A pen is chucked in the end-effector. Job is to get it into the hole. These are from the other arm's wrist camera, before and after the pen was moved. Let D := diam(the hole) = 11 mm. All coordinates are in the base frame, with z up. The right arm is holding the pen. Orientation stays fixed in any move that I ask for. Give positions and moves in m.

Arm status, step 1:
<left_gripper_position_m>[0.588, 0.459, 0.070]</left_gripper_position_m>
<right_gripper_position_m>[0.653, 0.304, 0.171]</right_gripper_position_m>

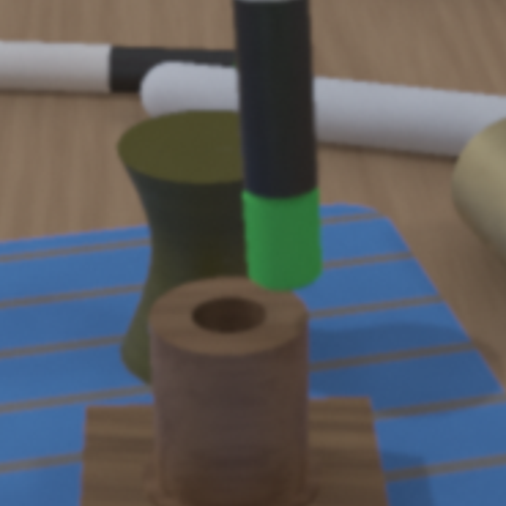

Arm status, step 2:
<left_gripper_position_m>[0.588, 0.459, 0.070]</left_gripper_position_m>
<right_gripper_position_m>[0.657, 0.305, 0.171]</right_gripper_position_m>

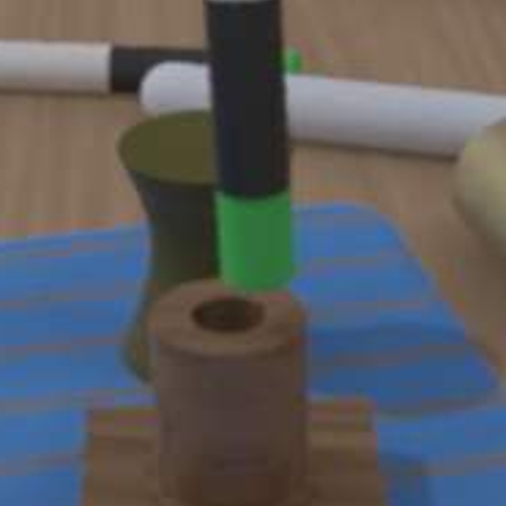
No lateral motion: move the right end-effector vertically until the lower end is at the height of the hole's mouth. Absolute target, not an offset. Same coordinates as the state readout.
[0.657, 0.305, 0.165]
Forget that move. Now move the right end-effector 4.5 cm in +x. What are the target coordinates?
[0.702, 0.305, 0.171]
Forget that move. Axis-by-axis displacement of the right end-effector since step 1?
[0.004, 0.001, 0.000]
